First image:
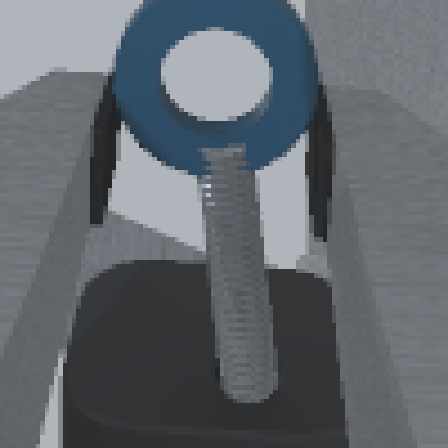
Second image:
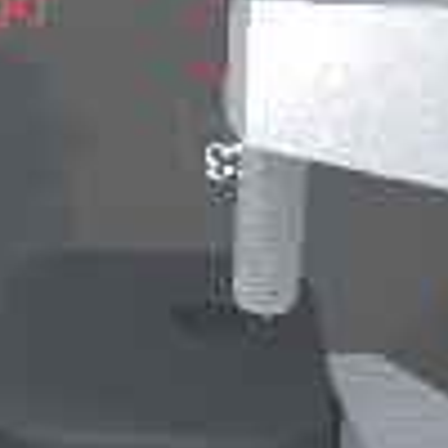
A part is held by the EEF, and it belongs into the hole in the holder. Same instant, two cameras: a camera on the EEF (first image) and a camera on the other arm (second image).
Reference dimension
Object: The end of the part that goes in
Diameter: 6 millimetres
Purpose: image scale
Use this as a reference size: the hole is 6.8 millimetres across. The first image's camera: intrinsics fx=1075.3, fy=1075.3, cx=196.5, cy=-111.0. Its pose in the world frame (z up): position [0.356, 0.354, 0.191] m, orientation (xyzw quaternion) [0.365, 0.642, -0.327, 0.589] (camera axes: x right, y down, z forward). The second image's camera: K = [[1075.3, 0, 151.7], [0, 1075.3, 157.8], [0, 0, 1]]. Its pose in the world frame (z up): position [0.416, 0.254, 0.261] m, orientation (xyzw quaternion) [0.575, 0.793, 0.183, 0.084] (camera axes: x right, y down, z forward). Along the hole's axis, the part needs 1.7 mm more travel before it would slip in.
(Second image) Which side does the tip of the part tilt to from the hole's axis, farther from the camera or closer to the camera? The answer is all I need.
Farther
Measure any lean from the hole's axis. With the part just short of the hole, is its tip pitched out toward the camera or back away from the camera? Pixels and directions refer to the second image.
Back away from the camera
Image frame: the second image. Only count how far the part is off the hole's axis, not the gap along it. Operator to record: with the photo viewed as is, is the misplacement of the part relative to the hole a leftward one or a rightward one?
Rightward
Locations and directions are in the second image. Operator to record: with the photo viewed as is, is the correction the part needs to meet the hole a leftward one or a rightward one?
Leftward
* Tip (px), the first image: (249, 384)
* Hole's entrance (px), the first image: (246, 368)
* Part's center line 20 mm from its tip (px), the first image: (230, 208)
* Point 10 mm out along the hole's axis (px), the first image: (252, 286)
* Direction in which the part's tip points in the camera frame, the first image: [0.11, 0.97, 0.21]
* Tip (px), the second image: (264, 296)
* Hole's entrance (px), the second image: (212, 312)
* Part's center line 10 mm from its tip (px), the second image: (270, 204)
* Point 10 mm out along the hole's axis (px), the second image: (215, 213)
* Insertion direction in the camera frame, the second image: [-0.01, 0.94, 0.35]
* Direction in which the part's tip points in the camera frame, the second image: [0.00, 0.87, 0.49]
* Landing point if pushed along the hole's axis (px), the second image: (264, 313)
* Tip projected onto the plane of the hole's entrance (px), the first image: (248, 398)
